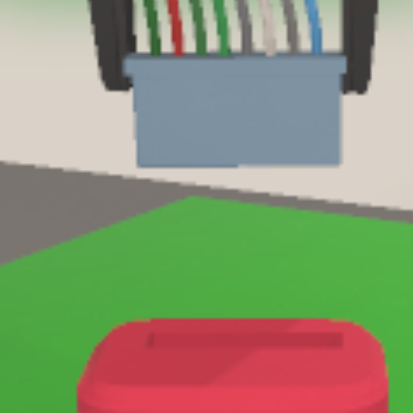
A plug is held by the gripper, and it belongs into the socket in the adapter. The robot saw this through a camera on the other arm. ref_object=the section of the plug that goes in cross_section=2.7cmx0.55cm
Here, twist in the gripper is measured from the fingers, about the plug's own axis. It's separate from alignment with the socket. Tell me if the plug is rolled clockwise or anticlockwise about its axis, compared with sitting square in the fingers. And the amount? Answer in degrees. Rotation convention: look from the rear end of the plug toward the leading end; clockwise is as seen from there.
anticlockwise, 3°

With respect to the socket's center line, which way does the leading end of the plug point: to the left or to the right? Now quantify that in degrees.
right, 1°

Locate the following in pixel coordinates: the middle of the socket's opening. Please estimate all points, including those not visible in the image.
(244, 340)

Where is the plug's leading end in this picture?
(240, 162)

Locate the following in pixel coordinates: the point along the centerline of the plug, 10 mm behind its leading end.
(237, 88)

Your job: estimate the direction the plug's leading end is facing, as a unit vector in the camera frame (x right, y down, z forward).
[0.01, 0.94, 0.34]

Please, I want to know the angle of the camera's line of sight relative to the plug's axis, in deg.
76°

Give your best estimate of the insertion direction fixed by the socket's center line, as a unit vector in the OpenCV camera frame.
[0.00, 0.94, 0.34]

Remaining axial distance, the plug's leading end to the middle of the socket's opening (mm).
25.9 mm

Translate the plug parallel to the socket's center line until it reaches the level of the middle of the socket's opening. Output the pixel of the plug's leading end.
(244, 340)
